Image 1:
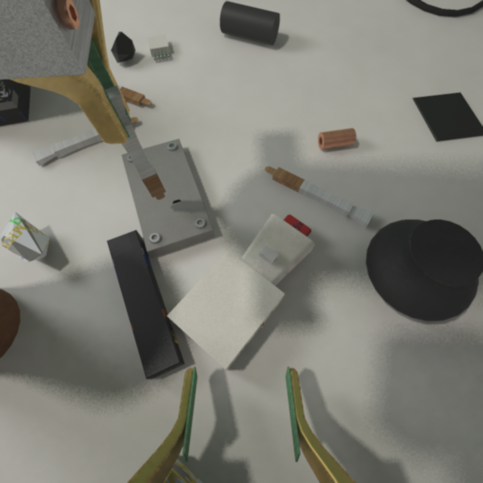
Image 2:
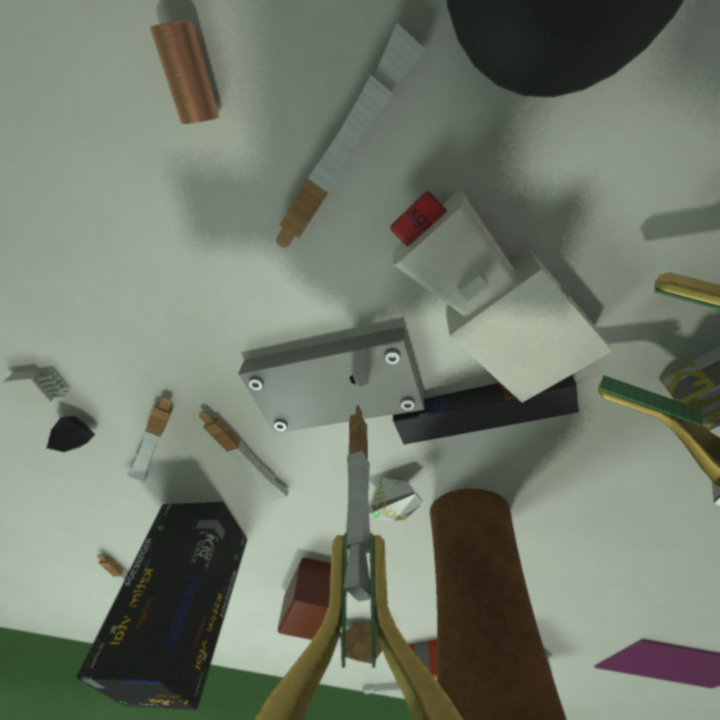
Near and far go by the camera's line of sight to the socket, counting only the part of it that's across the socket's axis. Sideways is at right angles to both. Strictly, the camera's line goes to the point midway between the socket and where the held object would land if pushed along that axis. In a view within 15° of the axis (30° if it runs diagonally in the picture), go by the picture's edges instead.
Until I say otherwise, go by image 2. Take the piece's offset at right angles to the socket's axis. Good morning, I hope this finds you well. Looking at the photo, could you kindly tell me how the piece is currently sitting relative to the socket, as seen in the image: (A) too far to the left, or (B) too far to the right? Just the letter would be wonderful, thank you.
B

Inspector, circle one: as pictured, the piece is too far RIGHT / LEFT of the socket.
Right

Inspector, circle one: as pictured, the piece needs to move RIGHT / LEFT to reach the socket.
Left

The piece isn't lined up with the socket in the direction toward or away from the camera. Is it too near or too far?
Too far

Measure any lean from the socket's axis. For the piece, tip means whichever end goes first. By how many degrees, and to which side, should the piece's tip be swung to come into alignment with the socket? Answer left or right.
4 degrees, right

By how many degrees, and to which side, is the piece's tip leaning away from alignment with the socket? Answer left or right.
4 degrees, left

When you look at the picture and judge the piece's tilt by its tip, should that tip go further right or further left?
The tip should go further right.
